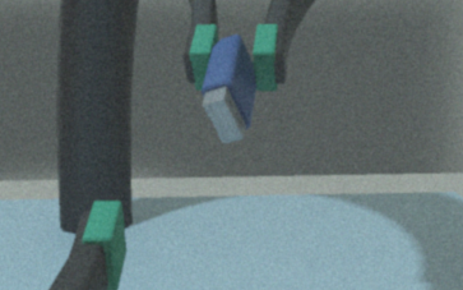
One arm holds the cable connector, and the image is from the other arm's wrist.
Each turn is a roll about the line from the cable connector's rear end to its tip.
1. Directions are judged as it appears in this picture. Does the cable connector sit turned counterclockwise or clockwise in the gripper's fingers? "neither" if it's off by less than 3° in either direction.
Counterclockwise

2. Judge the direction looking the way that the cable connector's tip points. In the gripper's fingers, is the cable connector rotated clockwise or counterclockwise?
Clockwise
